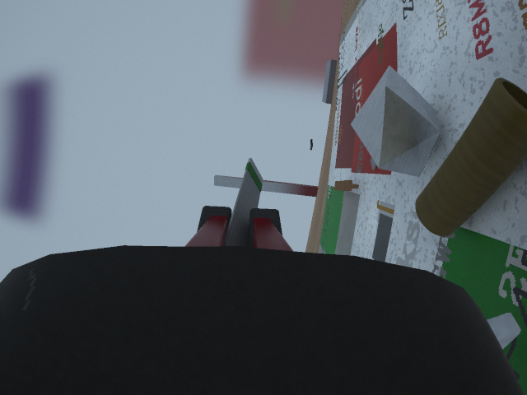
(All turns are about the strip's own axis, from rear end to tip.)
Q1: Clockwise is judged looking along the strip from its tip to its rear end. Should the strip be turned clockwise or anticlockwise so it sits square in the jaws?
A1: anticlockwise

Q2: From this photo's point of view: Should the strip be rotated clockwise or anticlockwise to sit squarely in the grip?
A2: clockwise
